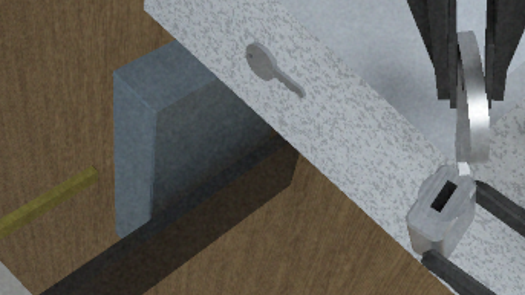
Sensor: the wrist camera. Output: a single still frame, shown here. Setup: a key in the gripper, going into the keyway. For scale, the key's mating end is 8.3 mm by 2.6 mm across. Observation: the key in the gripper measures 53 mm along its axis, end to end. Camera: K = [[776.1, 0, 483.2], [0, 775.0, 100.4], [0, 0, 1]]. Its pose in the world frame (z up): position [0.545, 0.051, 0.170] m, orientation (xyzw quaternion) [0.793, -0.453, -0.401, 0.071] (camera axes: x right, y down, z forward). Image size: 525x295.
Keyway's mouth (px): (443, 196)
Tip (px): (461, 163)
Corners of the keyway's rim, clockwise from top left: (447, 179), (457, 185), (439, 212), (429, 206)
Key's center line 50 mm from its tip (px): (472, 76)
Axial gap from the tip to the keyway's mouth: 22.8 mm
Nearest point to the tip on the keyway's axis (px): (441, 167)
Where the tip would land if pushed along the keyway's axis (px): (461, 192)
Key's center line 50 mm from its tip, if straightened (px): (461, 70)
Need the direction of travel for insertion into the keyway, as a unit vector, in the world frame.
[-0.92, 0.00, -0.39]
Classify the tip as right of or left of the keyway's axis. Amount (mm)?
Right, 4.9 mm
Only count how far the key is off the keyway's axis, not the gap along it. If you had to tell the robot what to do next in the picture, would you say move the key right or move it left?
I'd say move it left.
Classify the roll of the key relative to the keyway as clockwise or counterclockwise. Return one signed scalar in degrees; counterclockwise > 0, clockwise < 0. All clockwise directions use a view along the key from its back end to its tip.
41
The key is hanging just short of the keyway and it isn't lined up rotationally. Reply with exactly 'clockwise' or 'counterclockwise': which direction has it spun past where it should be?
counterclockwise
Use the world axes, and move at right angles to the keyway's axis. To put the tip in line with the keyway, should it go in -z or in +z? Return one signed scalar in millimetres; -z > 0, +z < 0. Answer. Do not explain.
-3.7
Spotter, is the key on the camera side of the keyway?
No
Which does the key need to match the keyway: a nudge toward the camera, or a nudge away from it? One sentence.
It needs a nudge toward the camera.
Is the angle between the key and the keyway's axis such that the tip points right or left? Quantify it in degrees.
Left, 2°
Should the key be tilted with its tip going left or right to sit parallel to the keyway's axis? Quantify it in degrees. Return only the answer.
Right, 2°
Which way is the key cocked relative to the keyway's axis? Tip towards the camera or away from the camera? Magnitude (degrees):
Away, 1°
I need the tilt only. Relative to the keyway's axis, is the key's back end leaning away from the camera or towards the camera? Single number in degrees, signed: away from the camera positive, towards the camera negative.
-1
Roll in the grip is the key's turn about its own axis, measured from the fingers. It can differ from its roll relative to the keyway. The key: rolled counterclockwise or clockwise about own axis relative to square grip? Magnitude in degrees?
Counterclockwise, 9°
